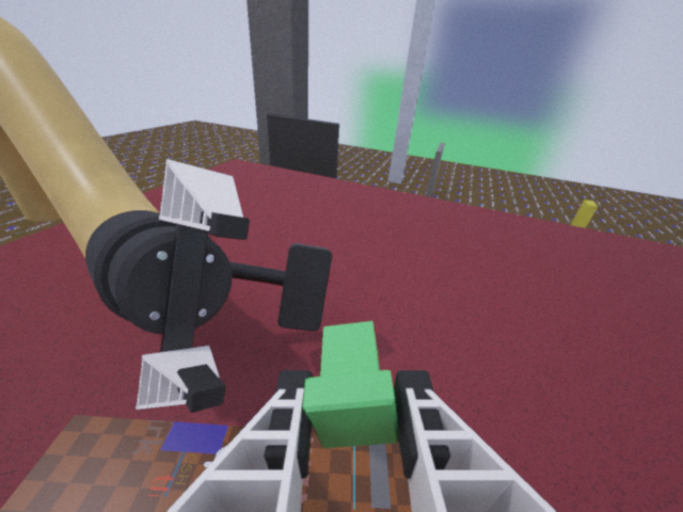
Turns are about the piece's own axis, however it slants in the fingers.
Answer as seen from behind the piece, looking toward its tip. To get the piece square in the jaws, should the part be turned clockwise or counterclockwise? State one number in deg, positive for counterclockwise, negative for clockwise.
-10

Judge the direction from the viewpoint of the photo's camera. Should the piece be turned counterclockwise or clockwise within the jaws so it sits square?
clockwise

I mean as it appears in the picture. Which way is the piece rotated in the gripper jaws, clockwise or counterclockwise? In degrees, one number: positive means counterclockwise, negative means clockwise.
10

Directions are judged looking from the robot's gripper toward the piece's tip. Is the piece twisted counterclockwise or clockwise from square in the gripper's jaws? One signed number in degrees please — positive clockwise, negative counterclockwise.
-10
